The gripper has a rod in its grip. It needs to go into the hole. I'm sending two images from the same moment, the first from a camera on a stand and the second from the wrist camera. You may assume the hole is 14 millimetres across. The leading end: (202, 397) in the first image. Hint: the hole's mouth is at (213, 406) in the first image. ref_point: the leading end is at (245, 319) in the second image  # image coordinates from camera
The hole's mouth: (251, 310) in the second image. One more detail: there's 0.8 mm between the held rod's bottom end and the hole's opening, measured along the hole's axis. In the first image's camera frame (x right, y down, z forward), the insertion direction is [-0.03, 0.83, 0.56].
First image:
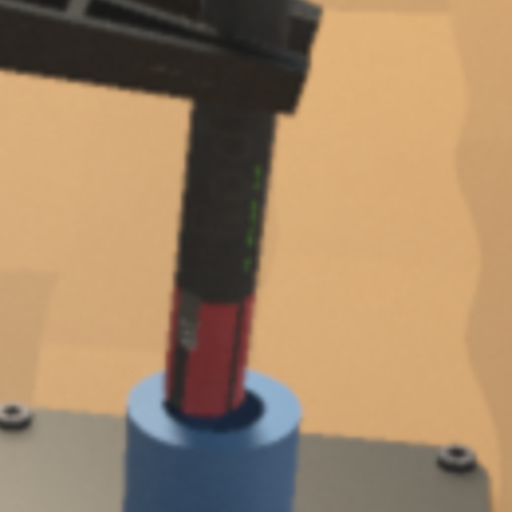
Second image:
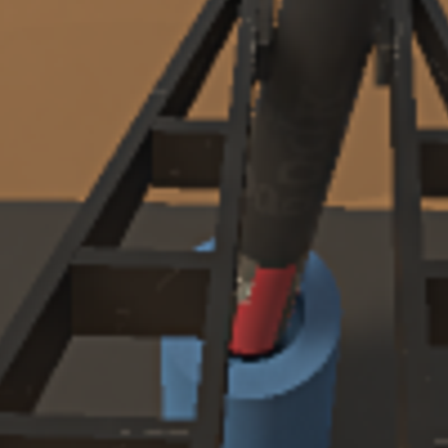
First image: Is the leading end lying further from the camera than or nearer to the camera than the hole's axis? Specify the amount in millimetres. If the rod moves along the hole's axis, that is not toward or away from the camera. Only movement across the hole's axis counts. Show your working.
The first image: leading end at (202, 397), hole at (213, 406)
The second image: leading end at (245, 319), hole at (251, 310)
Let g be the gap along the axis, d the offset away from the first image's camera, and s the offset to the right in the first image
s ≈ -1.6 mm
In the first image it looks 1.1 mm out along the axis: 0.87 g + 0.49 d = 1.1
In the second image it looks -0.7 mm across the axis (right is positive): -1.0 d - 0.05 s = -0.7
Solving: g = 0.8 mm, d = 0.8 mm
Answer: further, 0.8 mm

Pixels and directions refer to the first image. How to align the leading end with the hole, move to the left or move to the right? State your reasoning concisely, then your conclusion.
Leading end at (202, 397), hole at (213, 406)
Gap along the axis ≈ 0.8 mm
Pushed straight in, it lands at (202, 402)
Its miss has a component of 12.0 px to the left
Scale that way ≈ 7.42 px/mm
Offset = 12.0 / 7.42 = 1.6 mm
Answer: right

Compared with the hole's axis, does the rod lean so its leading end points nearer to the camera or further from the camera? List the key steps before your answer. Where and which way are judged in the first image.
Leading end at (202, 397)
50 mm back along its center line: (238, 74)
If it were straight, that would be at (222, 47)
The difference has a component of 22.5 px nearer to the camera
At about 3.16 px/mm, that's 22.5 / 3.16 = 7.1 mm
Its back end leans asin(7.1 / 50) = 8° that way, so its leading end points further from the camera
Answer: further

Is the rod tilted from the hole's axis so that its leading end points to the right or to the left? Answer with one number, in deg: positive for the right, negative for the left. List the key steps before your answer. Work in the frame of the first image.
Leading end at (202, 397)
50 mm back along its center line: (238, 74)
If it were straight, that would be at (222, 47)
The difference has a component of 17.0 px to the right
At about 8.09 px/mm, that's 17.0 / 8.09 = 2.1 mm
Its back end leans asin(2.1 / 50) = 2° that way, so its leading end points to the left
Answer: -2
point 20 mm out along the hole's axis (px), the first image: (222, 272)
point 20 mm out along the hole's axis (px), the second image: (254, 223)
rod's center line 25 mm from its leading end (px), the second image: (278, 200)
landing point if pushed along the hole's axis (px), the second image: (245, 322)

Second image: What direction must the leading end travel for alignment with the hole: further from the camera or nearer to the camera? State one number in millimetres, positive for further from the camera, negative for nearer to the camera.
+1.7
